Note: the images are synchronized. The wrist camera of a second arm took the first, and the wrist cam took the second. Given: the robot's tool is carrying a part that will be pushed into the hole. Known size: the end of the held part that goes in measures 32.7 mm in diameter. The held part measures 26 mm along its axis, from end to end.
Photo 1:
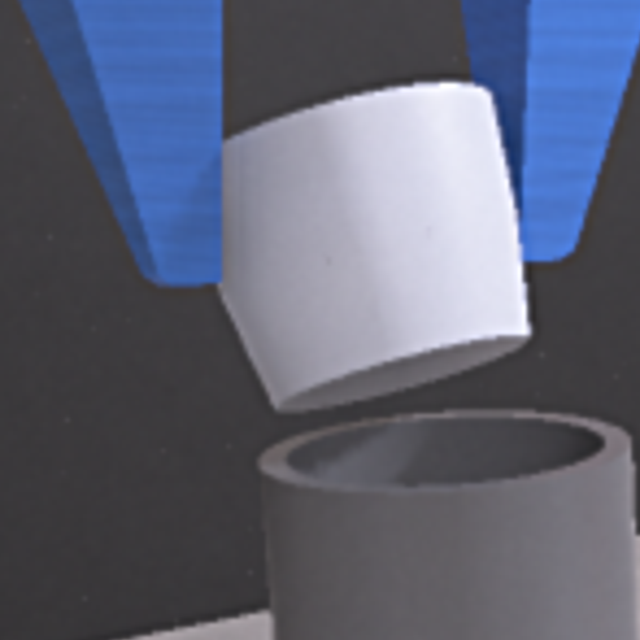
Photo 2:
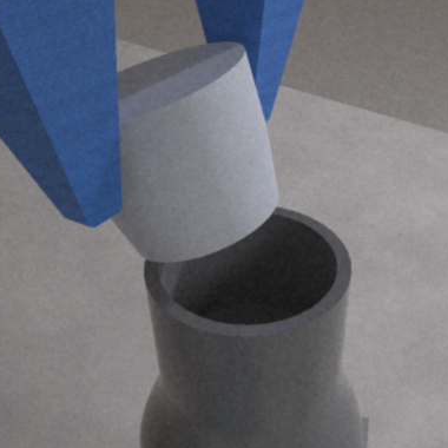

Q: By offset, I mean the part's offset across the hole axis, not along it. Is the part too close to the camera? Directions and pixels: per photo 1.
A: No.
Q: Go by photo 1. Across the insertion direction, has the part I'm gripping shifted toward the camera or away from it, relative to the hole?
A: It has shifted away from the camera.
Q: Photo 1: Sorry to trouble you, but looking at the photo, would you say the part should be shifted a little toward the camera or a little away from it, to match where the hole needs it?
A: toward
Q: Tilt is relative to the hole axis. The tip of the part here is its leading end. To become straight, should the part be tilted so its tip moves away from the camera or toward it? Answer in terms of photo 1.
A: It should be tilted so its tip moves away from the camera.
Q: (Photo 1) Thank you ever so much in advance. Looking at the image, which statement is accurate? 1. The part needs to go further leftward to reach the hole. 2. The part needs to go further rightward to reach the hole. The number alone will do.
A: 2
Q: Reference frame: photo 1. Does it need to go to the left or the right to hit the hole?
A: right
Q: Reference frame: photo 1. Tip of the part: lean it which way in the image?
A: Left
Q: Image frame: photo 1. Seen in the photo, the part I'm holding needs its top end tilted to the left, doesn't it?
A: No
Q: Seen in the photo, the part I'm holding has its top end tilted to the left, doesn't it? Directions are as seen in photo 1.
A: Yes
